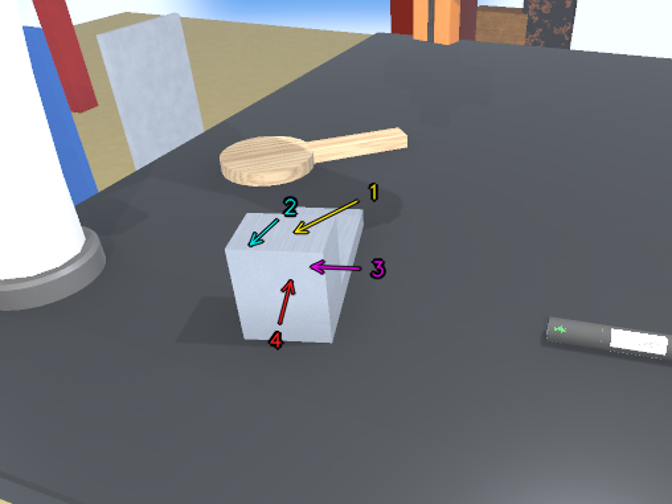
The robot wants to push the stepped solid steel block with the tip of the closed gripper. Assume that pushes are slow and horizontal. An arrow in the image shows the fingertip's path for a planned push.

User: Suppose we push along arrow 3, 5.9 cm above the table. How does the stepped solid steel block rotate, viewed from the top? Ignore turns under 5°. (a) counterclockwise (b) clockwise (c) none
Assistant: b
